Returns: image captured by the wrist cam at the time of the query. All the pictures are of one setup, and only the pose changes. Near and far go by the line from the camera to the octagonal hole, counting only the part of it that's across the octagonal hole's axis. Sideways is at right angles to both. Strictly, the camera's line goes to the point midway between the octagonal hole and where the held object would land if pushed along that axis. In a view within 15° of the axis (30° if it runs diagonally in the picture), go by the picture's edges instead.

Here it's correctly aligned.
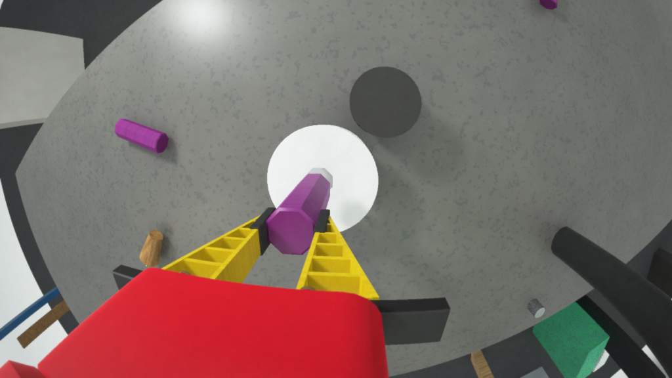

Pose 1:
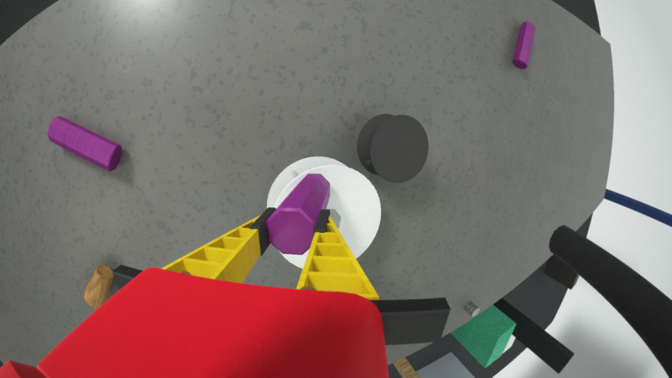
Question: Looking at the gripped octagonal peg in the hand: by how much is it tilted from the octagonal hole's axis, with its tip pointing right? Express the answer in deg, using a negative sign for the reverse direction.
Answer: 22
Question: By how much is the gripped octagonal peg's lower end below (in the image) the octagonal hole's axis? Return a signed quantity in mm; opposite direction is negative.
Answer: -31
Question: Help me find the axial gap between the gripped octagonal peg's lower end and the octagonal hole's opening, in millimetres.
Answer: 4

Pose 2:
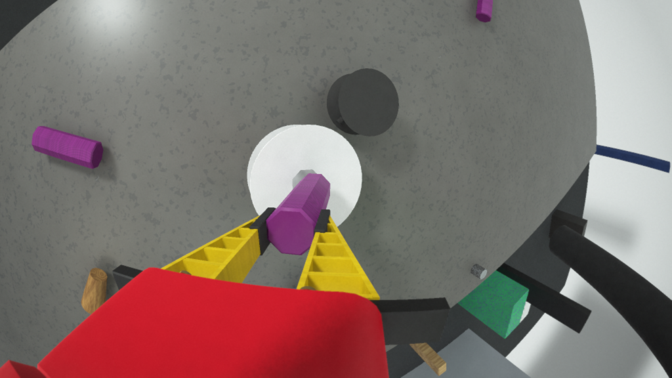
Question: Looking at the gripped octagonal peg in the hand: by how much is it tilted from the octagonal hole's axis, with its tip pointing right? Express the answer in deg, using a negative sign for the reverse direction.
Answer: 25
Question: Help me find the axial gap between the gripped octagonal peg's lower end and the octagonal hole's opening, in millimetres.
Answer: 15

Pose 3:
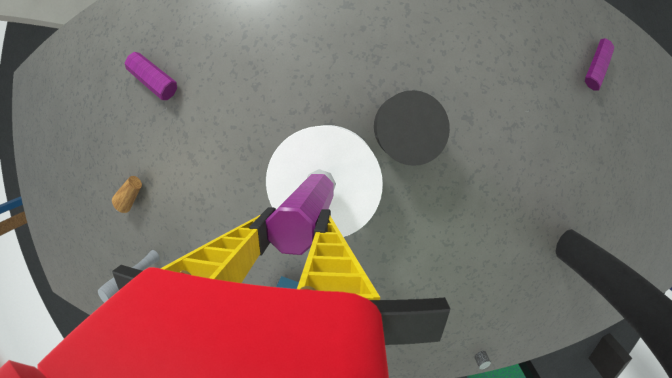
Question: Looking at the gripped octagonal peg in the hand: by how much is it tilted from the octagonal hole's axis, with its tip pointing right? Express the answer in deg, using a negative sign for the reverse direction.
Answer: 2
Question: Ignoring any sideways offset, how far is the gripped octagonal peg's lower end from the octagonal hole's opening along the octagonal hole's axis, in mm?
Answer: Unclear from this far: roughly 5 to 26 mm. A closer look would help.

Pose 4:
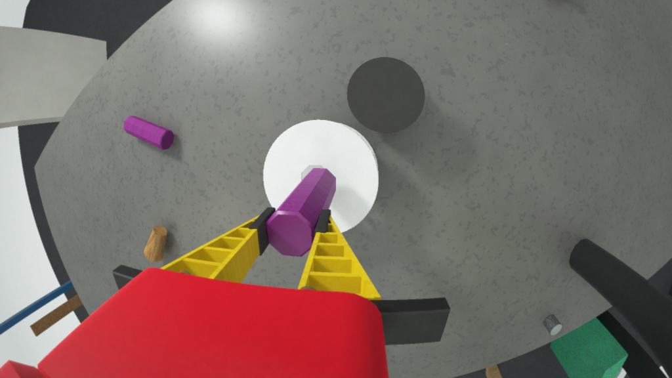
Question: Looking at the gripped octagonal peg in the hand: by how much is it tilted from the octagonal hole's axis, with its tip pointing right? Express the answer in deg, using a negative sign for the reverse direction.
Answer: -2
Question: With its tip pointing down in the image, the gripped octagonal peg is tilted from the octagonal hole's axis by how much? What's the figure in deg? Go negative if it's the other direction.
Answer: -5
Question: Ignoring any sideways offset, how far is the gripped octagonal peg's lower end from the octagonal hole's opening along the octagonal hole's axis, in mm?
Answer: Unclear from this far: roughly 4 to 26 mm. A closer look would help.

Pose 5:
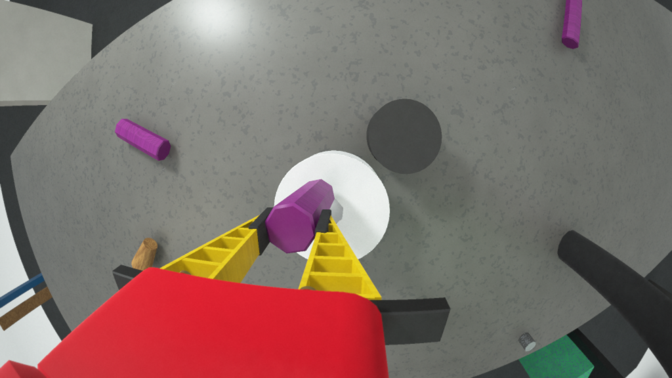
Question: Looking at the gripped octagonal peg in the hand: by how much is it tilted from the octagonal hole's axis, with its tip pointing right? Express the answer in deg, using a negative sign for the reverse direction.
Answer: 3
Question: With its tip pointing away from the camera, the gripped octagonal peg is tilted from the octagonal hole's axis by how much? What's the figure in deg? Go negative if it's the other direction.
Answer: 1
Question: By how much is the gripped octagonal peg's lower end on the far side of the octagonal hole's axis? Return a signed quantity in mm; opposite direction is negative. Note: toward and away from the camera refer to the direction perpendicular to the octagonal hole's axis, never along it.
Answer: -13
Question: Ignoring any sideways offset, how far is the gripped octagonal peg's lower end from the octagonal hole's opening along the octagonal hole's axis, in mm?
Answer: Unclear from this far: roughly 2 to 24 mm. A closer look would help.

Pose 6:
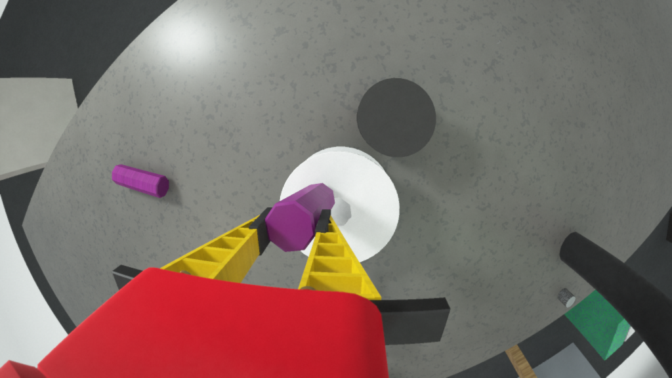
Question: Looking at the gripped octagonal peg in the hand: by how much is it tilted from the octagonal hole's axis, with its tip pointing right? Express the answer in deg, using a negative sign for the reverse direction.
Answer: 4
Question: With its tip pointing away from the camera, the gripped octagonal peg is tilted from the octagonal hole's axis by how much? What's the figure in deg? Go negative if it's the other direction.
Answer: 6
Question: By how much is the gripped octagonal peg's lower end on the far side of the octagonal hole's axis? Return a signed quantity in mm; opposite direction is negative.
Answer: -8
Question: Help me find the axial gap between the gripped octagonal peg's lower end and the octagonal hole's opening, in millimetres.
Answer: 4

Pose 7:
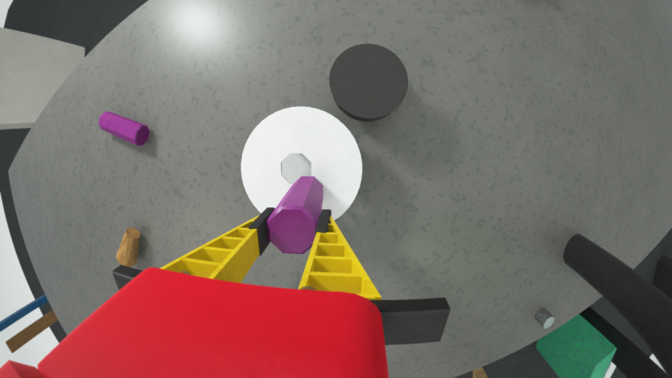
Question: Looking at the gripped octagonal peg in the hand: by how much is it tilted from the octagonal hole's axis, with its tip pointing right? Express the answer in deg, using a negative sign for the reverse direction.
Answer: -4
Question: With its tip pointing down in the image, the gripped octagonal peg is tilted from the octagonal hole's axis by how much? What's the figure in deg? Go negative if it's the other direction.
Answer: -3
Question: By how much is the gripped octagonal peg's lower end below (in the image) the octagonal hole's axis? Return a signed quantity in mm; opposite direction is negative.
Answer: 17
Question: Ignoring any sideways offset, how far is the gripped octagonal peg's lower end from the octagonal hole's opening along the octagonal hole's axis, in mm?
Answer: Unclear when looking along the axis: roughly 0 to 14 mm. A side view would settle it.
